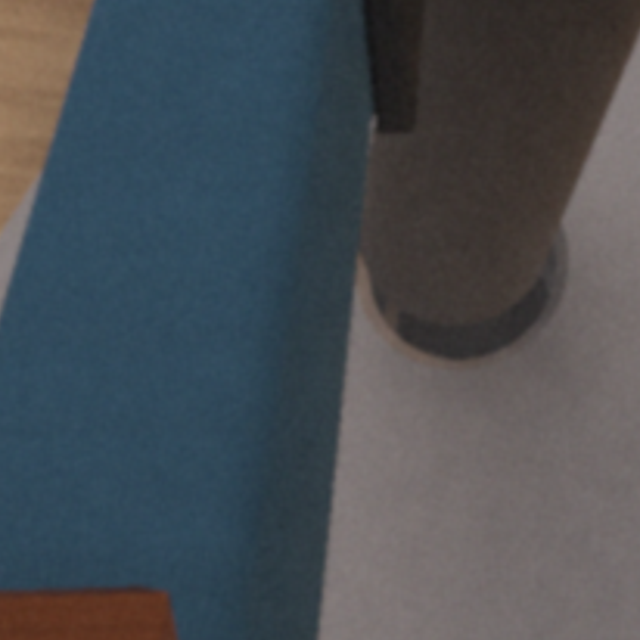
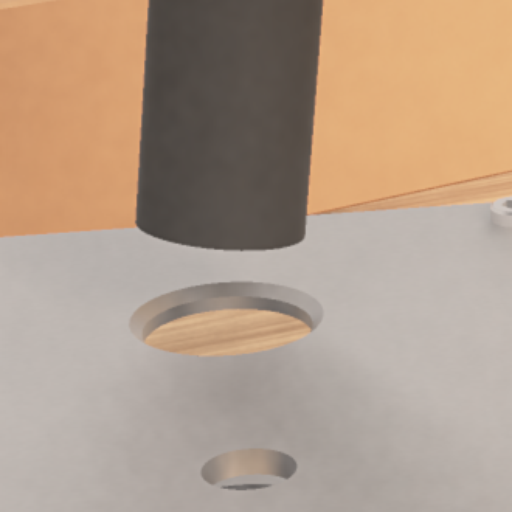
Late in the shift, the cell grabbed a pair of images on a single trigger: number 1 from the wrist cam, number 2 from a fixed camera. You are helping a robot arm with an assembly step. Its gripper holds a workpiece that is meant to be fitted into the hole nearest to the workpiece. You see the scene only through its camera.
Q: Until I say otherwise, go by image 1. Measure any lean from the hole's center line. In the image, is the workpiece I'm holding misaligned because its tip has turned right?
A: No
